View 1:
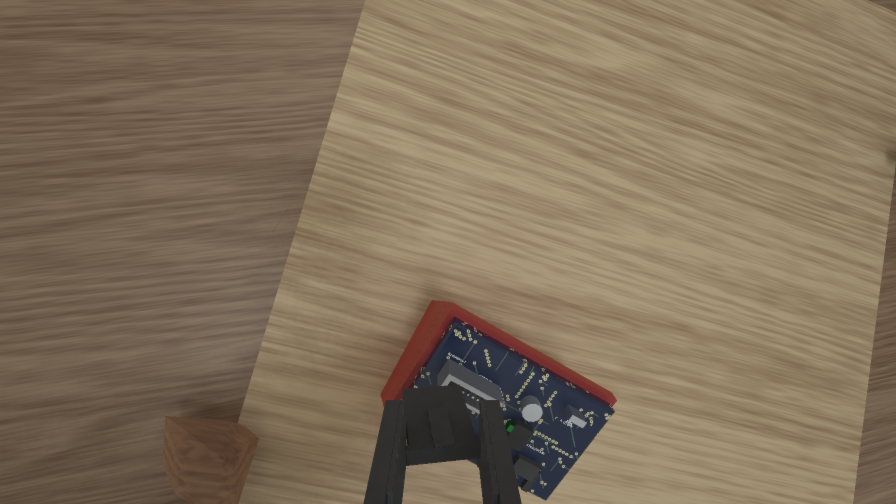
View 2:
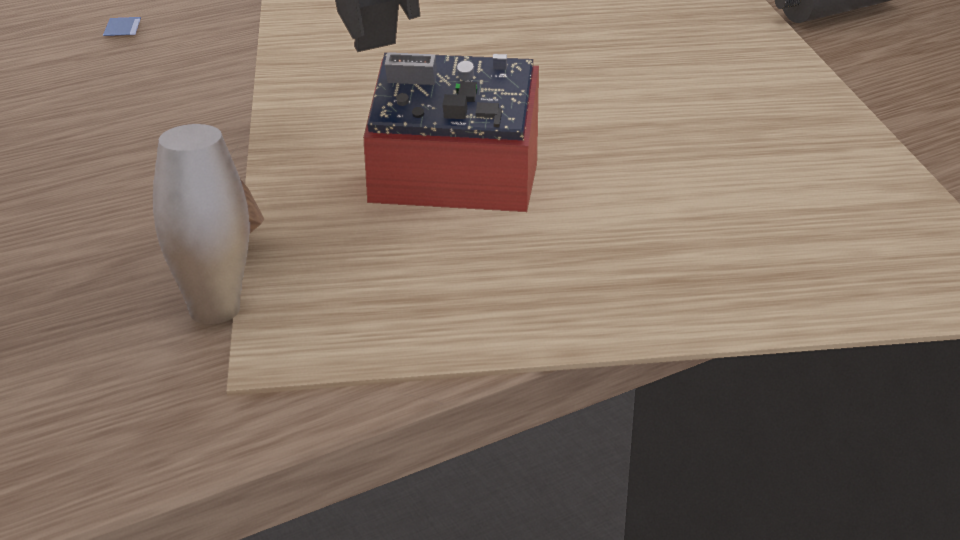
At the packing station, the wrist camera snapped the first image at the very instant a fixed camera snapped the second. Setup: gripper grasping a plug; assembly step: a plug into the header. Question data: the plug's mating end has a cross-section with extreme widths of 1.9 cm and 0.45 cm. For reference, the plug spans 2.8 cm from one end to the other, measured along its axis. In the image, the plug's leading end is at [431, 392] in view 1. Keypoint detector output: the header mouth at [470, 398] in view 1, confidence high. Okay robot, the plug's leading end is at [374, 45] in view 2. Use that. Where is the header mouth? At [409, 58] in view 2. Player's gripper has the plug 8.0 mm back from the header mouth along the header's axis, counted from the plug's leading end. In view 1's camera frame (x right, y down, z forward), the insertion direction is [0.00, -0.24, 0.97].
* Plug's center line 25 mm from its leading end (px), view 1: [442, 447]
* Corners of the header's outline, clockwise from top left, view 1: [450, 380], [497, 405], [490, 416], [443, 391]
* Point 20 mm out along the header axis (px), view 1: [474, 434]
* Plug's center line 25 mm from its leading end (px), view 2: [377, 4]
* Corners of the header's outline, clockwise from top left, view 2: [390, 54], [431, 56], [429, 63], [388, 61]
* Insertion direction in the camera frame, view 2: [0.05, 0.60, 0.80]
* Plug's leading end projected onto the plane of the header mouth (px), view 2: [377, 58]
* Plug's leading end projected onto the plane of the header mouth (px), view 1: [432, 379]
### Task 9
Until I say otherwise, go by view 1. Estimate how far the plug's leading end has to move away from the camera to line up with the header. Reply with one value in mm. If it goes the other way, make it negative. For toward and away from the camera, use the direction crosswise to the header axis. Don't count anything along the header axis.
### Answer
7.8
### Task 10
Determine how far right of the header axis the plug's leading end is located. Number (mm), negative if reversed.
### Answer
-13.2
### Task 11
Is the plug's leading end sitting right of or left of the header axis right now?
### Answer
Left
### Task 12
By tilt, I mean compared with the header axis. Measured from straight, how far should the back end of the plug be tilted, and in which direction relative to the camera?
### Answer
5.8°, toward the camera
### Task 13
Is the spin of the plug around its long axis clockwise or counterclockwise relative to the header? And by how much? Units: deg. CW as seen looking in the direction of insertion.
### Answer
Counterclockwise, 30.8°
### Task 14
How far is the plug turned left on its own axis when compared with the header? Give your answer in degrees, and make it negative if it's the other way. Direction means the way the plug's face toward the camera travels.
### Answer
30.8
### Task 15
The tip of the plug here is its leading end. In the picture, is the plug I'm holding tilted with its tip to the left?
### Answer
Yes
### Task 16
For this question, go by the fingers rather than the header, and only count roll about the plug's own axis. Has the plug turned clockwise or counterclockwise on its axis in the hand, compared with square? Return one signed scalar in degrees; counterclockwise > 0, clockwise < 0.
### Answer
-0.4
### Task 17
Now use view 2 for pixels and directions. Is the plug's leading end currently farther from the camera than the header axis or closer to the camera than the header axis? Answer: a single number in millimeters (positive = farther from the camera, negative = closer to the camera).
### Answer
3.4
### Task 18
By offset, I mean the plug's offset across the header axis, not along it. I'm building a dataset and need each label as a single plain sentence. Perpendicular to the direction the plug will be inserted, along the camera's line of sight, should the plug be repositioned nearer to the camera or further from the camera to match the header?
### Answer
It should be repositioned nearer to the camera.
